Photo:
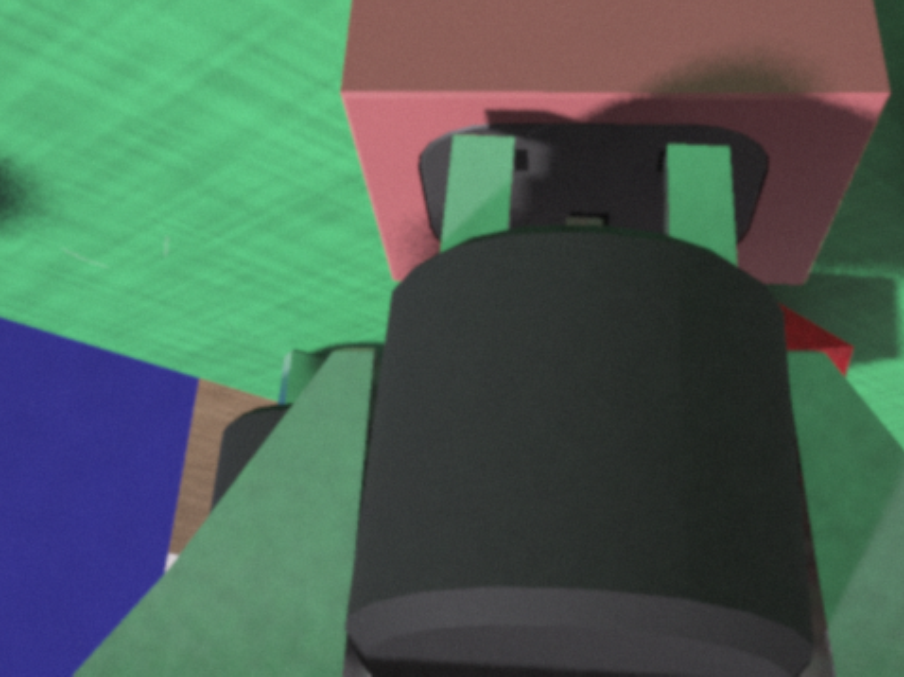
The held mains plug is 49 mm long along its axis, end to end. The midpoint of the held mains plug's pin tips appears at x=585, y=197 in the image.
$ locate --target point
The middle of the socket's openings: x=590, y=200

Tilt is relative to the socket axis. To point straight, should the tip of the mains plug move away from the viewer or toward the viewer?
toward
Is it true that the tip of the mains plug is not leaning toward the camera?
Yes
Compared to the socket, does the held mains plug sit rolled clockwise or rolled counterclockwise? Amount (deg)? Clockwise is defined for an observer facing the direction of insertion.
1 degree clockwise
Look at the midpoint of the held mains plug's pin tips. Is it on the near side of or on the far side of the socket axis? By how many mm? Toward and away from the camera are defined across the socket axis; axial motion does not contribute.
10 mm to the near side
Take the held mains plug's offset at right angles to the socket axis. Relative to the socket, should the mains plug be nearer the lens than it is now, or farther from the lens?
Farther
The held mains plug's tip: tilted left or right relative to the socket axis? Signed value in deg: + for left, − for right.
-2
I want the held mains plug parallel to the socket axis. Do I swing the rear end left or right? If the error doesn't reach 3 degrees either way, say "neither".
neither
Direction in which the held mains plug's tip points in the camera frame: [0.06, -0.79, 0.60]
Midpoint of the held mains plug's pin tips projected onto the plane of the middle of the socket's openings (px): x=585, y=156
